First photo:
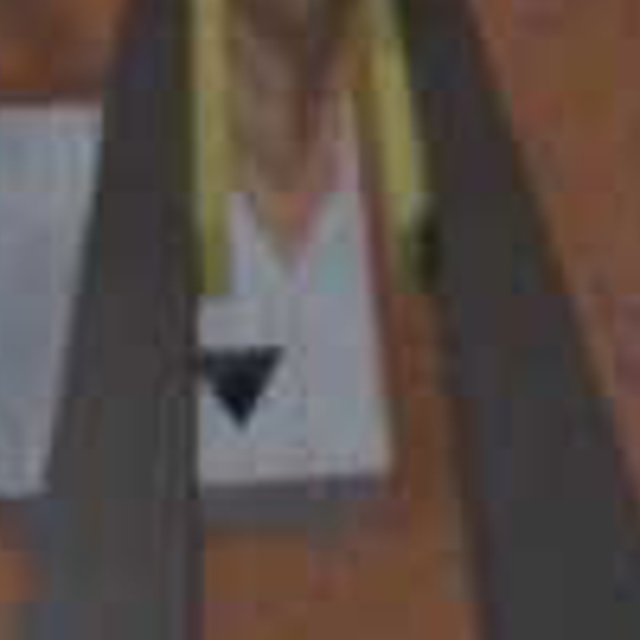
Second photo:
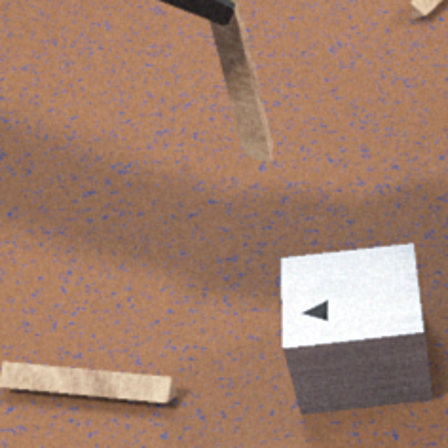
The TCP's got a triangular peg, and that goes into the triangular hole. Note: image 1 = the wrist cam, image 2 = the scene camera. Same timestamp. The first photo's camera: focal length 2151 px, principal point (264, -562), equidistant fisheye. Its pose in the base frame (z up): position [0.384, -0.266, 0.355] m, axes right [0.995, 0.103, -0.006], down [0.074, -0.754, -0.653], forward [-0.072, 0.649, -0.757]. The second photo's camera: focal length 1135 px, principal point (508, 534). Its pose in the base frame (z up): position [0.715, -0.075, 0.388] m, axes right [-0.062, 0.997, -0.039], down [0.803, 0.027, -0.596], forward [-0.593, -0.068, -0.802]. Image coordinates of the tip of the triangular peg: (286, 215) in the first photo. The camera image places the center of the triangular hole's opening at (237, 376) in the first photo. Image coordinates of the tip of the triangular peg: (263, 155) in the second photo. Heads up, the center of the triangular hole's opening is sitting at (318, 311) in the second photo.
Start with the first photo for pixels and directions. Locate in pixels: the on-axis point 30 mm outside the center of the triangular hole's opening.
(232, 310)
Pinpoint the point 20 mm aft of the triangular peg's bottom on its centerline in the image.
(286, 141)
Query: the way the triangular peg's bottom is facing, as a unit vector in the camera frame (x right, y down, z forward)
[0.01, 0.65, 0.76]
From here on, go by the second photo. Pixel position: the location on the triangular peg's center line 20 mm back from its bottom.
(250, 104)
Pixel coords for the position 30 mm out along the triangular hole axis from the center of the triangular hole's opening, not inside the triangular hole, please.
(305, 253)
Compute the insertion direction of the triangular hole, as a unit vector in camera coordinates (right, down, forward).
[0.04, 0.60, 0.80]
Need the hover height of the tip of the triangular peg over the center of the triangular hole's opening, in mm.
78.9
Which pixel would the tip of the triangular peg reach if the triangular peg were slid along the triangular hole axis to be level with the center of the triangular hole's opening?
(304, 322)
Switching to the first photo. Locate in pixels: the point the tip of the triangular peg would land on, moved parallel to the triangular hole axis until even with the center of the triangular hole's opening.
(284, 414)
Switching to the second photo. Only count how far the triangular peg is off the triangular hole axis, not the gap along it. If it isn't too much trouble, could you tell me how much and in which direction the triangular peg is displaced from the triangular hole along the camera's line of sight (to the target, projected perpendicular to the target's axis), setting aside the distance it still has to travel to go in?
4.9 mm toward the camera
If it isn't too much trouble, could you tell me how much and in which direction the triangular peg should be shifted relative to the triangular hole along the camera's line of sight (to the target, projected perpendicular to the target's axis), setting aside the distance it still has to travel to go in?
4.9 mm away from the camera
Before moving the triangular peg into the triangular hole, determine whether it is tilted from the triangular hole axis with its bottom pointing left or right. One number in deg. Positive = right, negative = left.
0
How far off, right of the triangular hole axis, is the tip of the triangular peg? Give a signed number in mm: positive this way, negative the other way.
-6.7
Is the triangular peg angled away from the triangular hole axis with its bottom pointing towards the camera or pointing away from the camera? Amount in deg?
0°
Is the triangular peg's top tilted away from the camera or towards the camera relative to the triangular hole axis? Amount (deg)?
0°
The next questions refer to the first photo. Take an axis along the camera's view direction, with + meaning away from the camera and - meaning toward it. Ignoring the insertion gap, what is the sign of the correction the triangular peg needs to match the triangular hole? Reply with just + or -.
+
